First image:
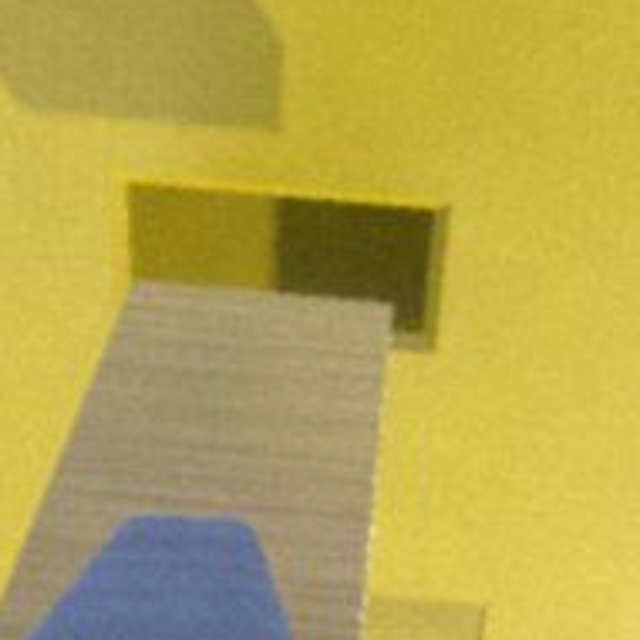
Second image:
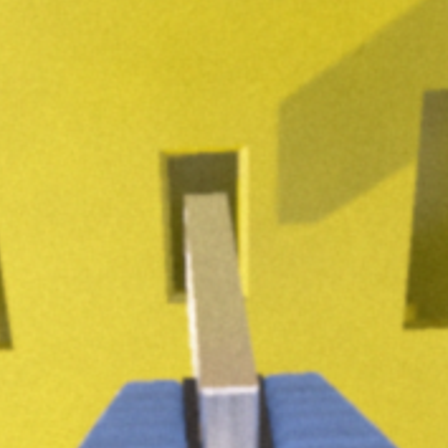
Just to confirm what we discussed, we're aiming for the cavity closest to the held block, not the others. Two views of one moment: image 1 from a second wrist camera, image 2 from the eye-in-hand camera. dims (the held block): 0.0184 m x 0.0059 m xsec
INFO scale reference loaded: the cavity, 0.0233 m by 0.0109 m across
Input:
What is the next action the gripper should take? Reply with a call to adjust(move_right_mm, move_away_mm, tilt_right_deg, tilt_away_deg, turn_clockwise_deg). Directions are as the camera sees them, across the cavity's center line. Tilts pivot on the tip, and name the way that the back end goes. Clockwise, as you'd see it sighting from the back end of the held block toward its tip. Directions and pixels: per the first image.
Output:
adjust(0.0, -0.3, 0, 0, 0)
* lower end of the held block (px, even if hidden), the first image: (262, 326)
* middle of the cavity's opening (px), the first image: (276, 266)
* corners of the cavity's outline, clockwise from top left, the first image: (123, 187), (434, 215), (422, 341), (127, 315)
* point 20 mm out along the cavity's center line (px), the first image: (242, 407)
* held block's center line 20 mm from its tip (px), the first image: (222, 490)
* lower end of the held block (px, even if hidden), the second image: (206, 252)
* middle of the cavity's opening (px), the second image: (205, 228)
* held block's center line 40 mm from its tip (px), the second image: (224, 401)
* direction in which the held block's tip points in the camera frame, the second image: [-0.04, -0.56, 0.82]
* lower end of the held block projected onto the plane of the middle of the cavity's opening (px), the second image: (203, 228)
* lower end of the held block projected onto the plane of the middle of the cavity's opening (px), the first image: (276, 269)
